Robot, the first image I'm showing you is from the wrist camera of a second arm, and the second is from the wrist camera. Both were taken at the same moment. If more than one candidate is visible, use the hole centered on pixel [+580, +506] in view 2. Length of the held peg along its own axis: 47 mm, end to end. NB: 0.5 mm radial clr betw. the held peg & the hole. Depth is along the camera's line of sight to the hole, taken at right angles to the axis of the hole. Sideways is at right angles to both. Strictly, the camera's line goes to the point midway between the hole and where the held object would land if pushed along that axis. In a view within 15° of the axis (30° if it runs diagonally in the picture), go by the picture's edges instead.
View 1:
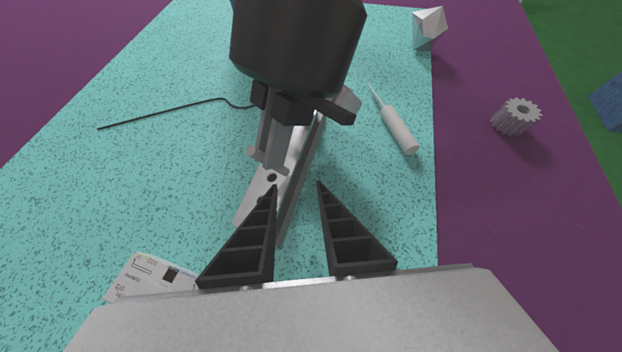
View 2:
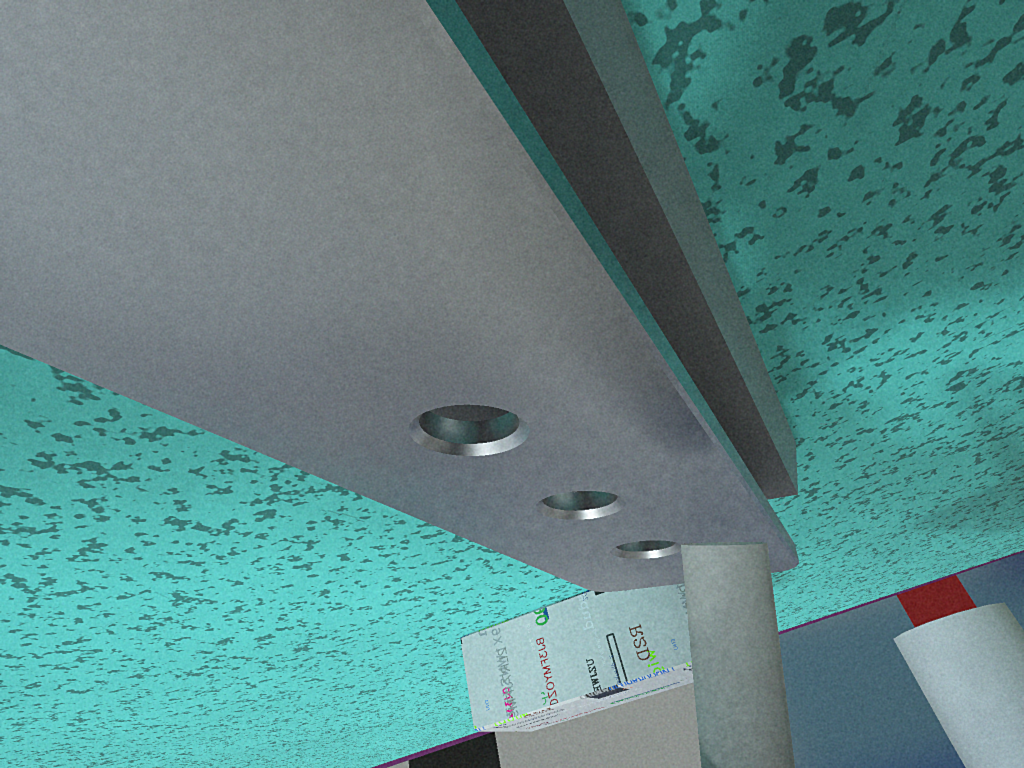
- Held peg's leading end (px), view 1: [285, 172]
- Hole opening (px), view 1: [271, 177]
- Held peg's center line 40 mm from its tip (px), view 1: [256, 154]
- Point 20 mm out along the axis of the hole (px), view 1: [262, 165]
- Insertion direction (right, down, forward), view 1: [0.23, 0.51, 0.83]
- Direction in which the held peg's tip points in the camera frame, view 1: [0.41, 0.29, 0.86]
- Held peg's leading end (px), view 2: [723, 543]
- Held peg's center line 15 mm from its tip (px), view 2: [742, 720]
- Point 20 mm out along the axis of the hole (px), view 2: [595, 704]
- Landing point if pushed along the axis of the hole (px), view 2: [709, 470]
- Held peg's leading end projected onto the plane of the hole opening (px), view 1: [288, 176]
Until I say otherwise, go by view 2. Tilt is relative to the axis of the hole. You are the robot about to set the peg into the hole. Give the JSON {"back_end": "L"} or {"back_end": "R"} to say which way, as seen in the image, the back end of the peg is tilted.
{"back_end": "L"}
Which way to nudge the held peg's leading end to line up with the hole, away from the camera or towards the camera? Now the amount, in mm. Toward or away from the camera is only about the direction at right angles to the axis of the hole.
Away, 7.8 mm
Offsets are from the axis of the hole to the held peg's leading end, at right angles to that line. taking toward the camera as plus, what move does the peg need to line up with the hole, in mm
-7.8 mm
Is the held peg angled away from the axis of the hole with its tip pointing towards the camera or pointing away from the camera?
Towards
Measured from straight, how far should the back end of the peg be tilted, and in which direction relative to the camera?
16°, toward the camera
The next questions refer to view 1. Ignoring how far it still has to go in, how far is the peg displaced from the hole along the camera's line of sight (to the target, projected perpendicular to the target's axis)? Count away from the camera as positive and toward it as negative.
-9.5 mm
